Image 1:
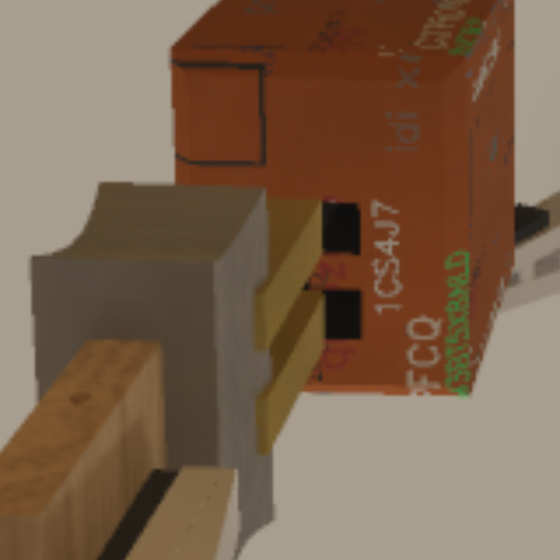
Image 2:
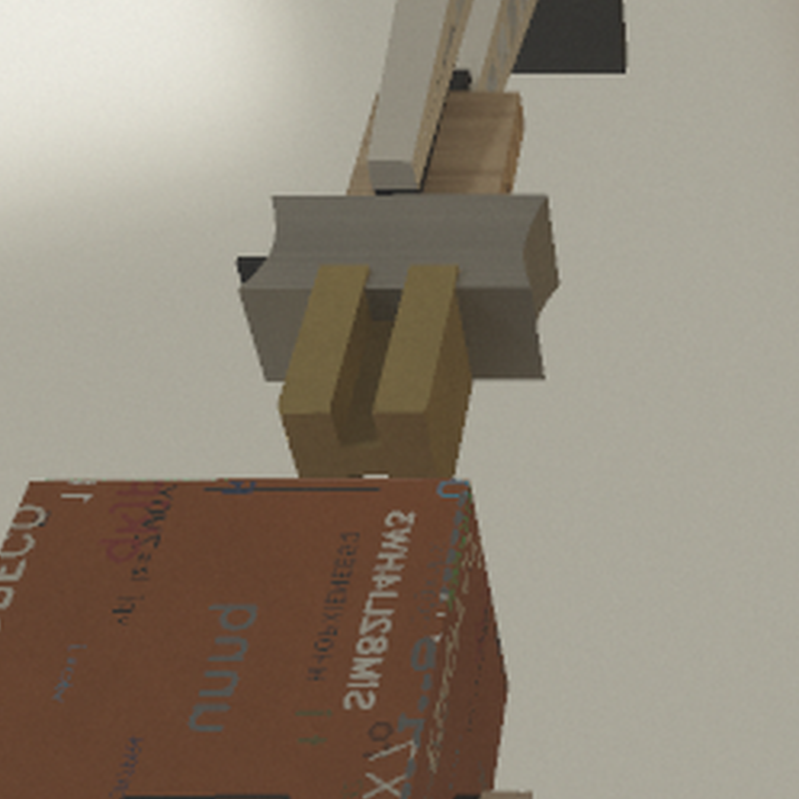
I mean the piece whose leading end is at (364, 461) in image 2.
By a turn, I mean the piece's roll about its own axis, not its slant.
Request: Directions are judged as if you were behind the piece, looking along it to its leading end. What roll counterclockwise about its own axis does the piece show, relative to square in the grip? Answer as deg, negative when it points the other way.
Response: -1
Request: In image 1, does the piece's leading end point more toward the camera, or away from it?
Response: away
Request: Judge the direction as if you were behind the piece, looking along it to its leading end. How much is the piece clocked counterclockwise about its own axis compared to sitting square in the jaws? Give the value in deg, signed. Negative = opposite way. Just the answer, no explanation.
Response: -1
